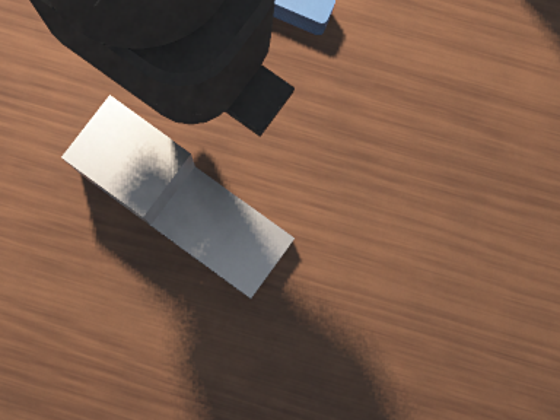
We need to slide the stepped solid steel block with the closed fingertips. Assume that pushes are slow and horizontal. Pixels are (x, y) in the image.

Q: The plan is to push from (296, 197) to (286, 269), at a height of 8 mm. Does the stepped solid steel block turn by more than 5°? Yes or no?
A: Yes
